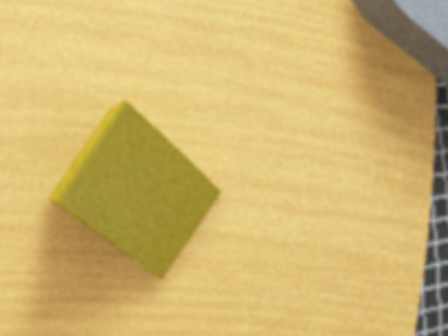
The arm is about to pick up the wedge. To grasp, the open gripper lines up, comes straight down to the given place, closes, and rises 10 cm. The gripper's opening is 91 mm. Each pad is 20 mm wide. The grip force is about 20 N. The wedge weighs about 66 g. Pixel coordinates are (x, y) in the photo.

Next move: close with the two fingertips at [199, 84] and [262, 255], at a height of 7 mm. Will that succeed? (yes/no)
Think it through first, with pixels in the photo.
Way in: clear.
Between the pads: nothing. They close 3 mm short of it.
Answer: no
